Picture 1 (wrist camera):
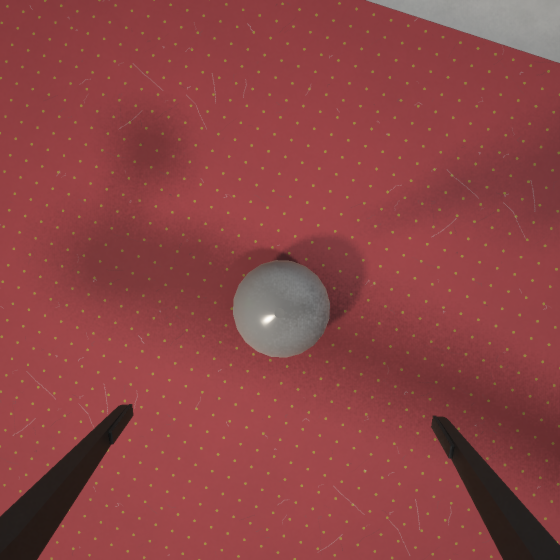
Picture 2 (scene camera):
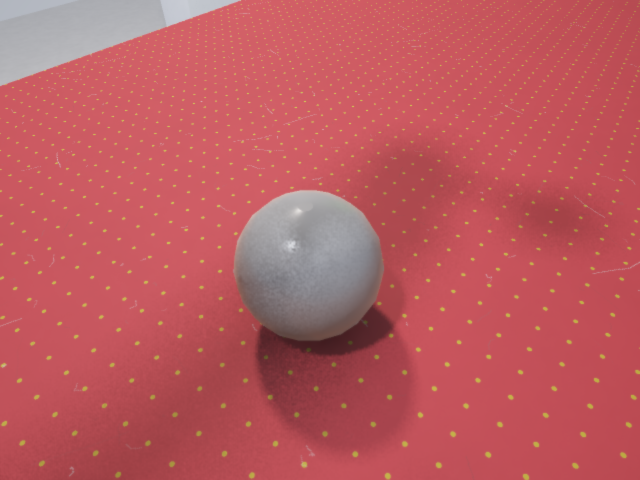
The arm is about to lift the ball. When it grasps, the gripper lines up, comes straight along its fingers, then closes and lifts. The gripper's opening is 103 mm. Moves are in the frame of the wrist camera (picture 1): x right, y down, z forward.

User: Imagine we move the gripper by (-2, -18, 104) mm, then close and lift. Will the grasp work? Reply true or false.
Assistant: false

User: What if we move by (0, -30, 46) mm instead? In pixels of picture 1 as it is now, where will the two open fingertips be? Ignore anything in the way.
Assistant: (172, 311) and (390, 317)

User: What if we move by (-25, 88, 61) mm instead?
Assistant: (132, 537) and (331, 547)

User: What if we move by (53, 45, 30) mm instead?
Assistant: (283, 488) and (525, 499)

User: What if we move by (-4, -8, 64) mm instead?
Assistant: (175, 350) and (371, 357)

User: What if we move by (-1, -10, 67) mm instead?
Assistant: (182, 346) and (375, 352)

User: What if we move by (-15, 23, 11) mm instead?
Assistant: (107, 459) and (379, 471)

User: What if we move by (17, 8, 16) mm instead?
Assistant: (192, 414) and (457, 424)

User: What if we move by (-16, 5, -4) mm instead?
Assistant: (79, 429) and (386, 441)
